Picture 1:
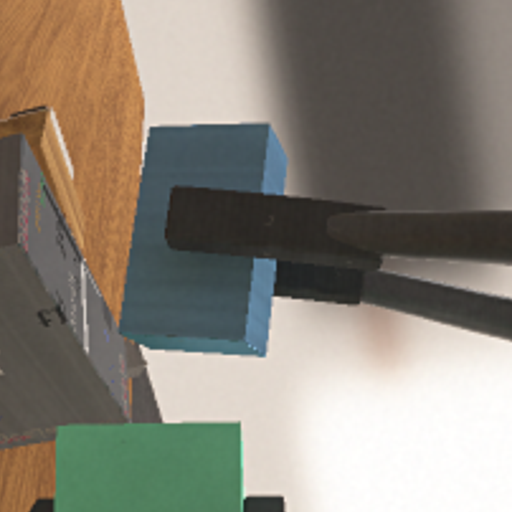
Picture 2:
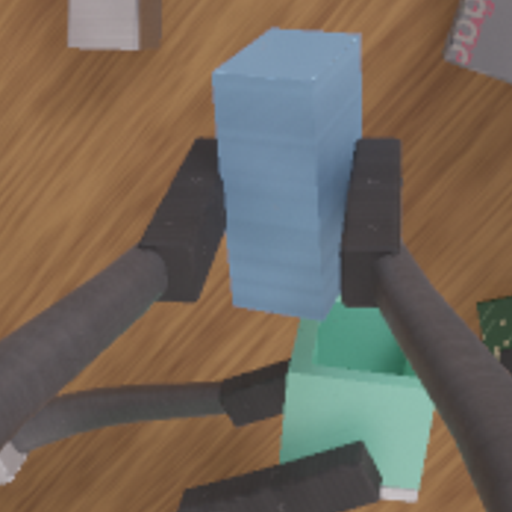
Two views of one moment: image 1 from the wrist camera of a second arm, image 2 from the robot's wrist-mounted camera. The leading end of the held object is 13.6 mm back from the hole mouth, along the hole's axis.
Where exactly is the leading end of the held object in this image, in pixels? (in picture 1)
(193, 345)

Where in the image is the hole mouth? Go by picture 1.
(156, 436)

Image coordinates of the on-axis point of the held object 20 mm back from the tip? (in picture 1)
(207, 235)

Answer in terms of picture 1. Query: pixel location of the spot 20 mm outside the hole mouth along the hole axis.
(157, 333)

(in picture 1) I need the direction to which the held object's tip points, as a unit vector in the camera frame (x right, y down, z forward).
[-0.11, 0.99, -0.06]

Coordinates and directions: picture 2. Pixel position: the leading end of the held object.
(302, 277)

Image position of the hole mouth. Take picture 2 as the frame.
(366, 336)

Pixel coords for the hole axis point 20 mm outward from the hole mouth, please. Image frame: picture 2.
(380, 233)

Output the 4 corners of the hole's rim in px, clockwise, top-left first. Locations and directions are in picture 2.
(323, 299), (414, 311), (415, 377), (311, 364)

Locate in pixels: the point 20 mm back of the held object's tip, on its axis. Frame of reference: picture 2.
(295, 166)

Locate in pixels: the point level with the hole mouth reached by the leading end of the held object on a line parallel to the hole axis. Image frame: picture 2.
(294, 348)

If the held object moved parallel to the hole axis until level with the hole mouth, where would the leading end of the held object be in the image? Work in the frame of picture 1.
(194, 422)

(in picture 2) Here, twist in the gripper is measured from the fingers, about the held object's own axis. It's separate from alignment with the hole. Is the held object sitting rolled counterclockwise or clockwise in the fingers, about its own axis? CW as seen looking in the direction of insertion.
Clockwise

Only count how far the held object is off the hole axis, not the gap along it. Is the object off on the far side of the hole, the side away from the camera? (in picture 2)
No

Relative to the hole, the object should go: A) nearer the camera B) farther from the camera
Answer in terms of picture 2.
B

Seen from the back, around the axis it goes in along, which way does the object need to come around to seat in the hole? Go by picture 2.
Counterclockwise

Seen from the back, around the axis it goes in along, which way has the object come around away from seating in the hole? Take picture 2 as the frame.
Clockwise

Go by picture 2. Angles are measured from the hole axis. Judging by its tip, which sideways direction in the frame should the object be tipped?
Left

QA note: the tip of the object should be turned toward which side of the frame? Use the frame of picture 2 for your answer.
Left

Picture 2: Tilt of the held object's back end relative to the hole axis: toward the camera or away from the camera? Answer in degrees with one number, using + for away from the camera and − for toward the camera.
-8

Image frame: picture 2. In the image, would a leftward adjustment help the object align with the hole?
No

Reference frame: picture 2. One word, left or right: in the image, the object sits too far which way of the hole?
left

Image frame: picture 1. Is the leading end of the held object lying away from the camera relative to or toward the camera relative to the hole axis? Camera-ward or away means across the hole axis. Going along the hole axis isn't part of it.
Toward

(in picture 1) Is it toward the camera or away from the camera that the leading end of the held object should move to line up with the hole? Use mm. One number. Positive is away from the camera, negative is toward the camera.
12.7
